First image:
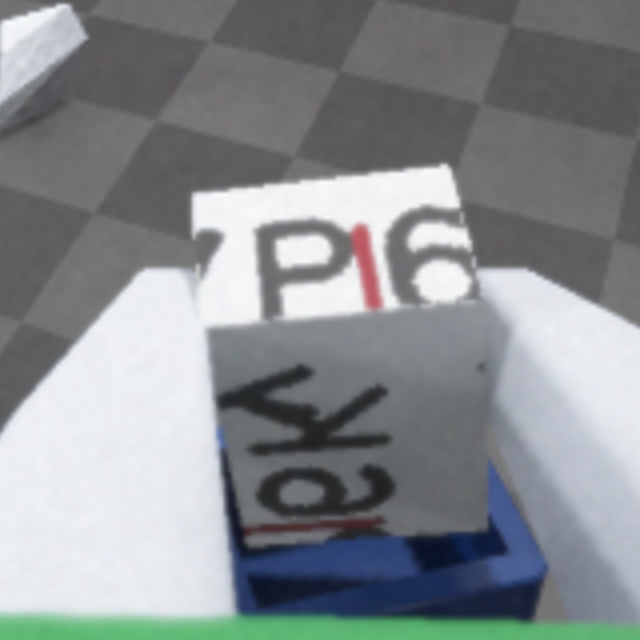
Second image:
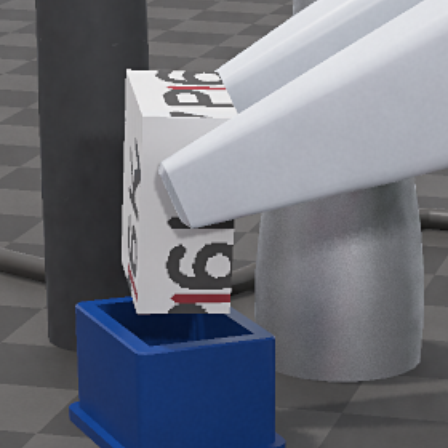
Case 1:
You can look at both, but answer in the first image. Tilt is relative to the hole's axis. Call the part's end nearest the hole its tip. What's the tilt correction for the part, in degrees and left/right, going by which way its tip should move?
7° left

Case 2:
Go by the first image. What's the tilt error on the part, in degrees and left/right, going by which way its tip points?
7° right

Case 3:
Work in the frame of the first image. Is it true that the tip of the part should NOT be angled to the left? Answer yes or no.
no

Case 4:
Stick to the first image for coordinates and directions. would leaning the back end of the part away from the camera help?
yes

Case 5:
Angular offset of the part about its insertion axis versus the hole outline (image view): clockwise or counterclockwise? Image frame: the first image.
clockwise
